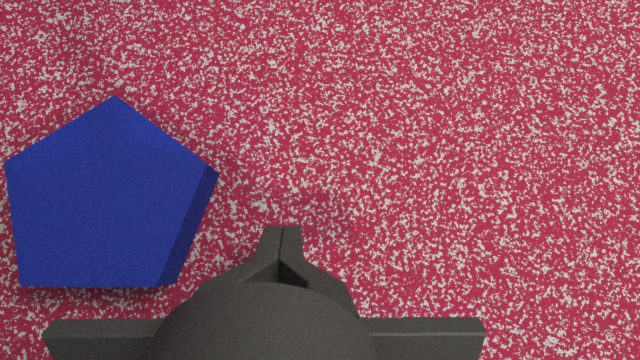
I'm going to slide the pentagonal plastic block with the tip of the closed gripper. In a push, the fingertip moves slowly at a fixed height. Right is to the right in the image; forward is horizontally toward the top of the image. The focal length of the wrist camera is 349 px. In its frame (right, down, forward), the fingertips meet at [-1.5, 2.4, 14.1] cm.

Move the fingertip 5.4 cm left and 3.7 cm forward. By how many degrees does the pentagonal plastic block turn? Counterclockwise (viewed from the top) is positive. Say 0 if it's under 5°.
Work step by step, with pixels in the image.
The push goes from [283, 239] to [157, 152].
In the image, it goes mostly left.
The center of mass is at [114, 199]. Projected to the push's height, it's at [107, 196].
The push's line passes above the center of mass.
Pushing left, above the center of mass, turns it counterclockwise.
Answer: 27
